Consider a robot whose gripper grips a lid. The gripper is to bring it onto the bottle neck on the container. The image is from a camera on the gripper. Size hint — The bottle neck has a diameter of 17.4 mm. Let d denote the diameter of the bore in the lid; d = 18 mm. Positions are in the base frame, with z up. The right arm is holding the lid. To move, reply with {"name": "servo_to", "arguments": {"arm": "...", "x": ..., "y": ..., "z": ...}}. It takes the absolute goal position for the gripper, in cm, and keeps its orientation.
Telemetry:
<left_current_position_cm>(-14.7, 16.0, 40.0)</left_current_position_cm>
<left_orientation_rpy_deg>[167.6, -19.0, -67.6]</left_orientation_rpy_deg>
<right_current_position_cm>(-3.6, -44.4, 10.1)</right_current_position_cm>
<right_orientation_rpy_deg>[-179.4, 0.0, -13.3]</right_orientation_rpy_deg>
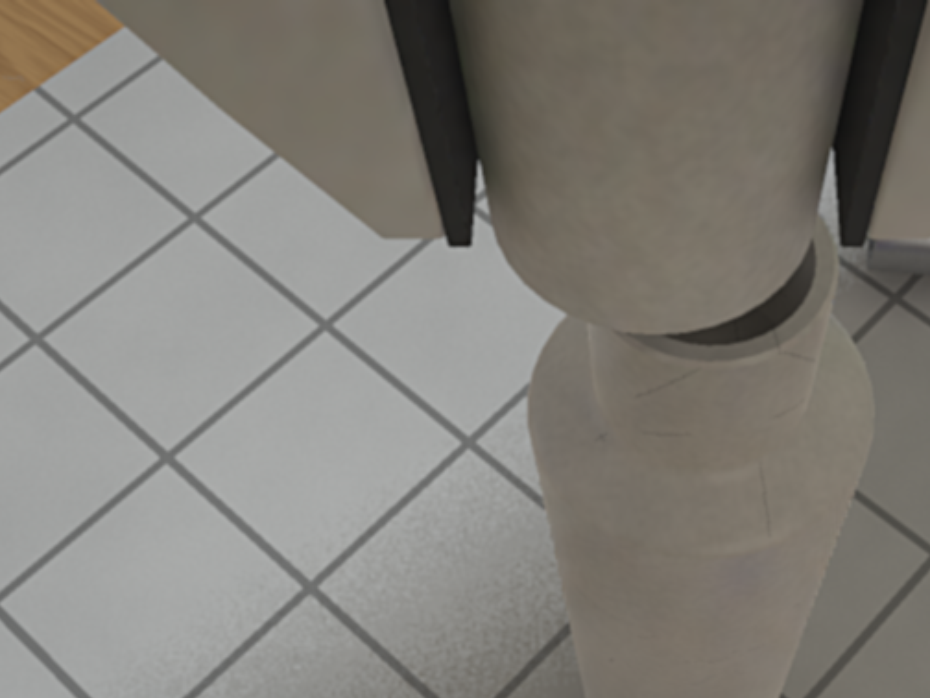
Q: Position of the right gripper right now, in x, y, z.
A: (-3.6, -44.4, 10.1)
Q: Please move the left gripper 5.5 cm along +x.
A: {"name": "servo_to", "arguments": {"arm": "left", "x": -9.2, "y": 16.0, "z": 40.0}}
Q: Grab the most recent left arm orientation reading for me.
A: [167.6, -19.0, -67.6]
